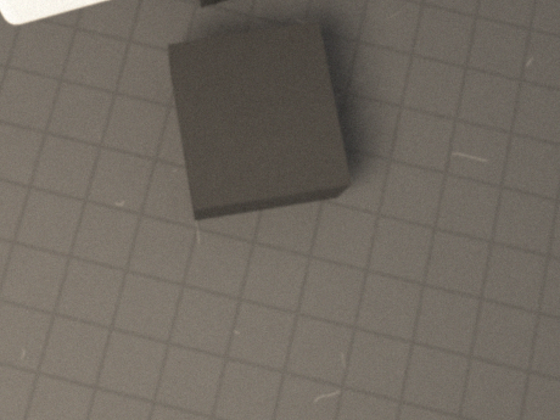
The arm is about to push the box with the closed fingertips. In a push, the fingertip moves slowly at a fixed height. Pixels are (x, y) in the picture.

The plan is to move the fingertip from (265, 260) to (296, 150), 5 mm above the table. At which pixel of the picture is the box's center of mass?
(255, 123)

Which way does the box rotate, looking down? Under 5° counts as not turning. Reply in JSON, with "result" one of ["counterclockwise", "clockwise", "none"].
{"result": "counterclockwise"}
